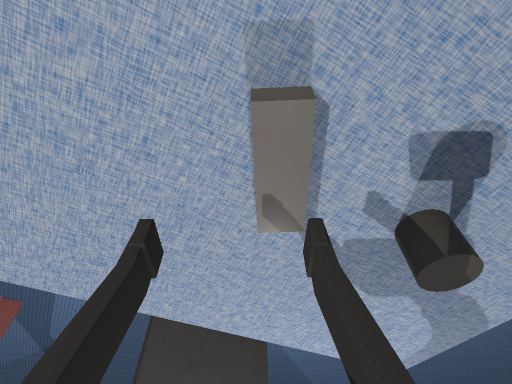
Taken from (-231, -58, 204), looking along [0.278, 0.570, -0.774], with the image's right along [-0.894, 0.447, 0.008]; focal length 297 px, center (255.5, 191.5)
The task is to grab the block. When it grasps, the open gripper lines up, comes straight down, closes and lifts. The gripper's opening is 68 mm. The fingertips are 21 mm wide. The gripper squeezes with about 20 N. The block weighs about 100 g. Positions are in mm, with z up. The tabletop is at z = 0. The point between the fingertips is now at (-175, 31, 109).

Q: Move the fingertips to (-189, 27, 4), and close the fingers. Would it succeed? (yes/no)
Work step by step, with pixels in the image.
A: Open fingertips: (206, 117) and (301, 117)
Their height above the table: 4 mm
Way in: a finger hits the block at (311, 143).
Answer: no

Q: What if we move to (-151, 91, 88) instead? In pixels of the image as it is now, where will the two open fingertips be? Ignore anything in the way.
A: (194, 278) and (297, 278)

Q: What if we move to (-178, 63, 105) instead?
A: (203, 265) and (330, 265)

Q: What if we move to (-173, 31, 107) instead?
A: (156, 233) and (299, 233)

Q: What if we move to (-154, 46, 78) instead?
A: (159, 223) and (273, 223)
